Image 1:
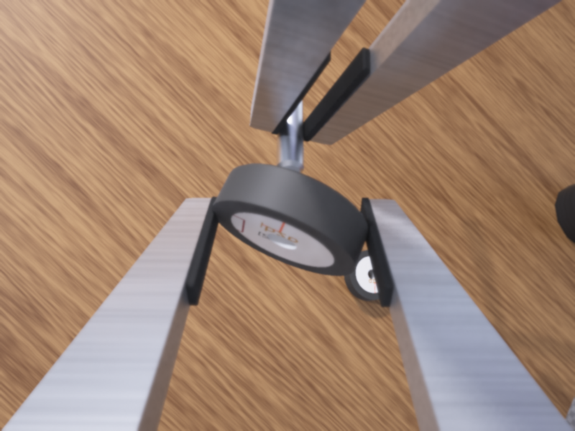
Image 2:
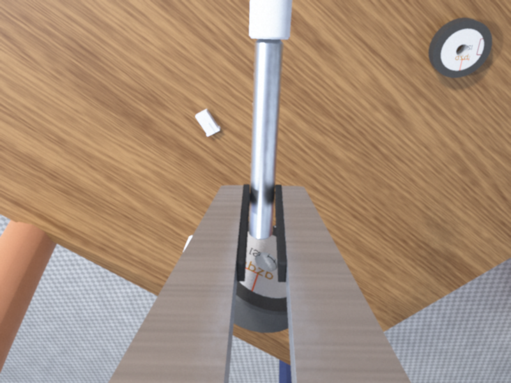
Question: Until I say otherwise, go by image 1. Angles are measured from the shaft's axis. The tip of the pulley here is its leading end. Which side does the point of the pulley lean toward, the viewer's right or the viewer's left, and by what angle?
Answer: The viewer's right, 22°

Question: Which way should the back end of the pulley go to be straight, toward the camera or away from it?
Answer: Toward the camera, by 7°.

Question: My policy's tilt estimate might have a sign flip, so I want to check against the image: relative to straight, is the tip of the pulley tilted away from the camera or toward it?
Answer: The tip is tilted toward the camera.

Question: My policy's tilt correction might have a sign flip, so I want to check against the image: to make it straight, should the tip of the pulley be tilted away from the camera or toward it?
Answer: The tip should be tilted away from the camera.

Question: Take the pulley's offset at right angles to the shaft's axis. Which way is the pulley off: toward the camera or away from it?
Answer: Away from the camera, 1 mm.

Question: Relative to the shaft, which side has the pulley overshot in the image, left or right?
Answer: Right
